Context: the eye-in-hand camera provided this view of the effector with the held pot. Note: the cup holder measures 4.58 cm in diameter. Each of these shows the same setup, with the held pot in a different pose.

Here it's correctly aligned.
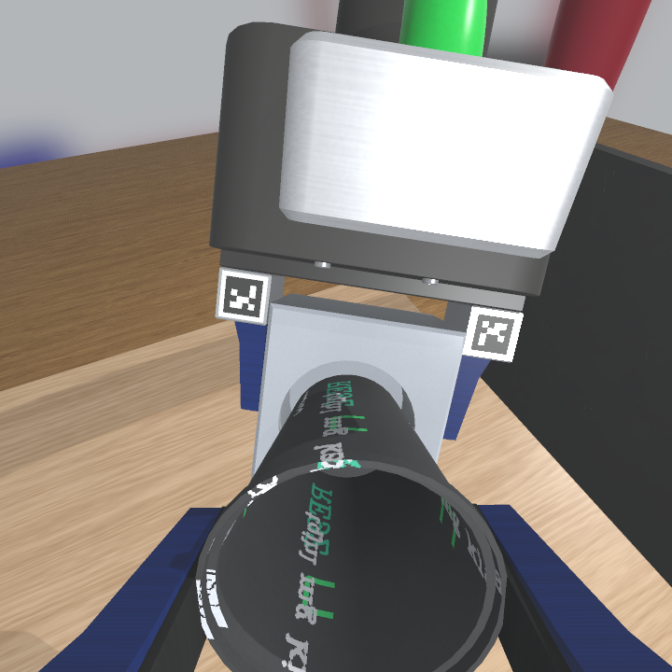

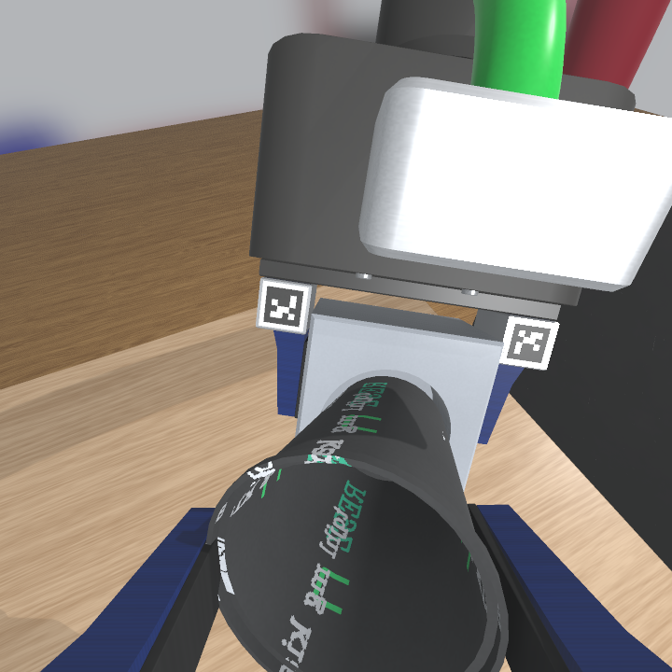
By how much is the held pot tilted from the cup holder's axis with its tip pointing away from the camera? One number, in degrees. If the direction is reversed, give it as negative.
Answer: 6
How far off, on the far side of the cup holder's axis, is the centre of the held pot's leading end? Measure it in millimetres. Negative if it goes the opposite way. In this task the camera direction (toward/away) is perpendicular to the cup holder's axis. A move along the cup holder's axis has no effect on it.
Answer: -3
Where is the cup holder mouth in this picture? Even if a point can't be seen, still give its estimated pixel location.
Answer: [383, 432]
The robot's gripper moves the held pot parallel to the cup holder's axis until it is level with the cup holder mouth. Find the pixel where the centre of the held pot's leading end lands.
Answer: [383, 423]

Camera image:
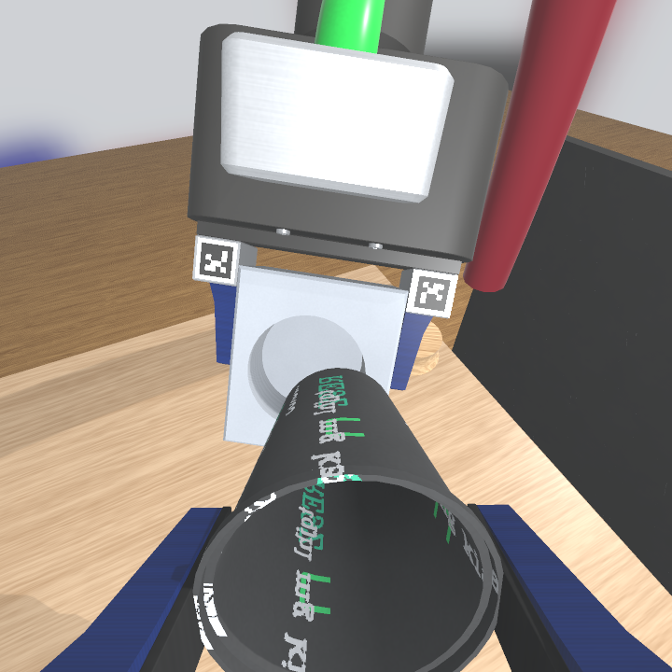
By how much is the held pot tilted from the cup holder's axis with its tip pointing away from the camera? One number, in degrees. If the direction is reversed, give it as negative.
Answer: -3
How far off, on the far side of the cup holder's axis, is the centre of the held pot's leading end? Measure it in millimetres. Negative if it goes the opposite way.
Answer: 7
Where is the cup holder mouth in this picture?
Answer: [306, 373]
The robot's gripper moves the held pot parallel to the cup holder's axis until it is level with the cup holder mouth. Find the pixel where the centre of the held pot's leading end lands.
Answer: [338, 396]

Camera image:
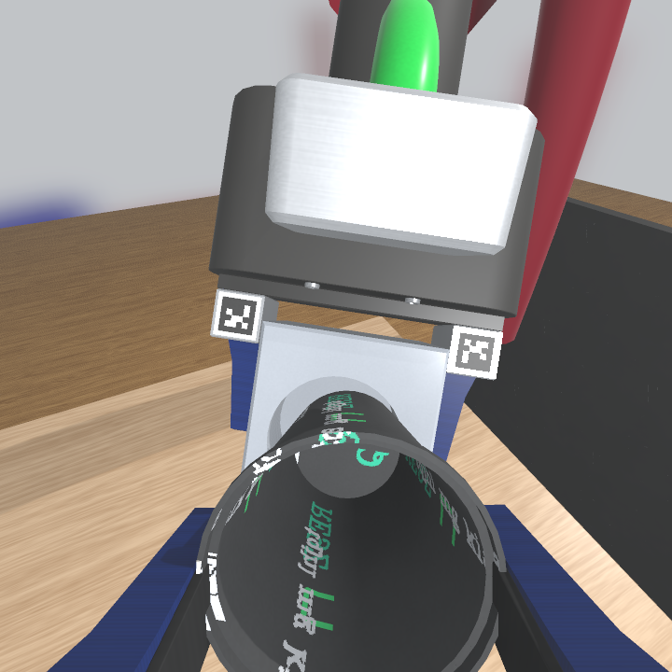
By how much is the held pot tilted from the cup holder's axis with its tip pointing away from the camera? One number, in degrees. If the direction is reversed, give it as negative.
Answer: 0
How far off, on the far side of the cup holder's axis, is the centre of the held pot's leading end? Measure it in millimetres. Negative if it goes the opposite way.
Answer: 0
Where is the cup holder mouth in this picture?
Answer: [334, 444]
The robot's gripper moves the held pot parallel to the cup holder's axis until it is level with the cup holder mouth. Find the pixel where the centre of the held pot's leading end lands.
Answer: [346, 445]

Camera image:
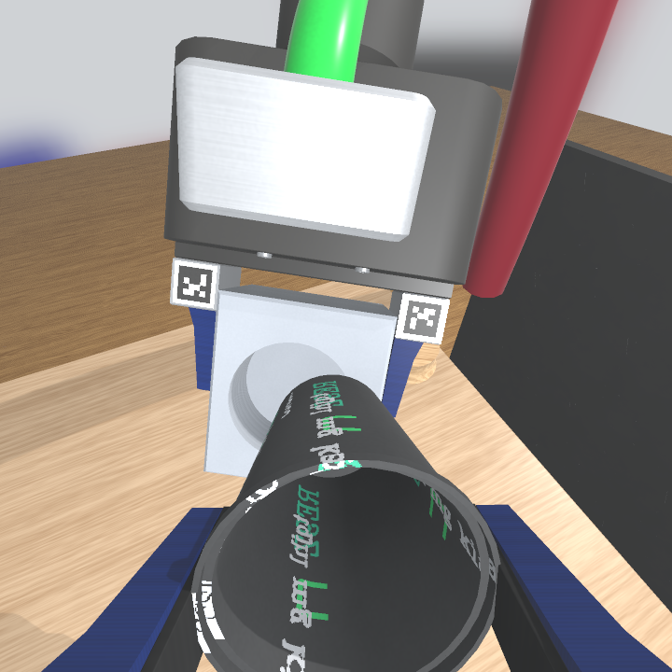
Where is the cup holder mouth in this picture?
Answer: [290, 403]
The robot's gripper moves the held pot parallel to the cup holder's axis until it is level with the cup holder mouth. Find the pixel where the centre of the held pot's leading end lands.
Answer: [332, 412]

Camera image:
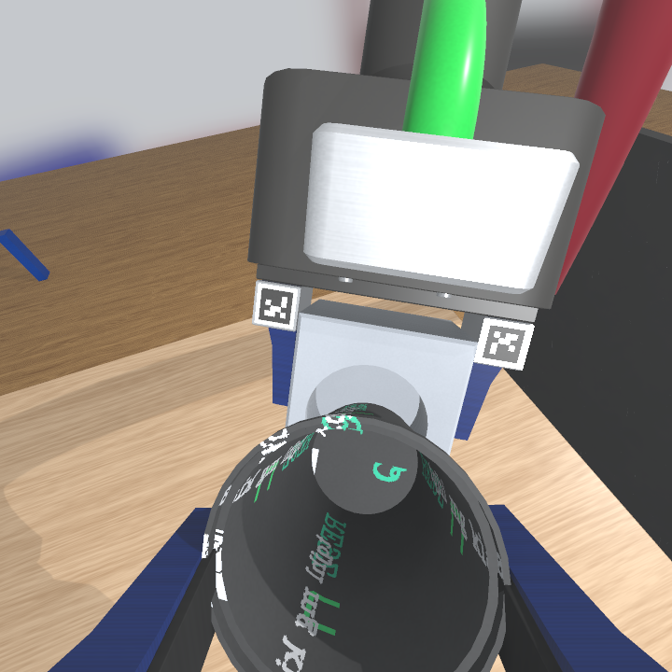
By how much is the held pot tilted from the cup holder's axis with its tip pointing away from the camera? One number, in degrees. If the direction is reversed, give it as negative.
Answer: 16
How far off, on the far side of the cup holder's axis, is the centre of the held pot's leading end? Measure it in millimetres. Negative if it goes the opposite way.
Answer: 5
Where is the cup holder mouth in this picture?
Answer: [365, 423]
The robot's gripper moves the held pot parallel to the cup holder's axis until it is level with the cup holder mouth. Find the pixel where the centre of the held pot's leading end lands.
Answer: [365, 436]
